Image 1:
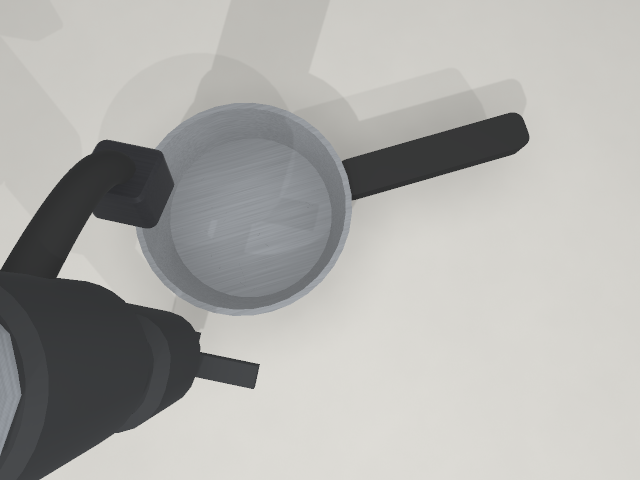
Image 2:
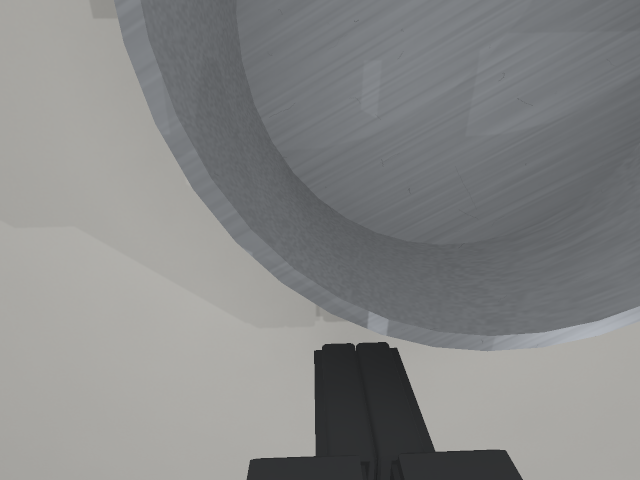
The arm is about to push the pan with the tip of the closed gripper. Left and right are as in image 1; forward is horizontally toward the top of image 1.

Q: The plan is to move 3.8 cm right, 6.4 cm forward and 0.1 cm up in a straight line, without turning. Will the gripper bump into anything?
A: Yes
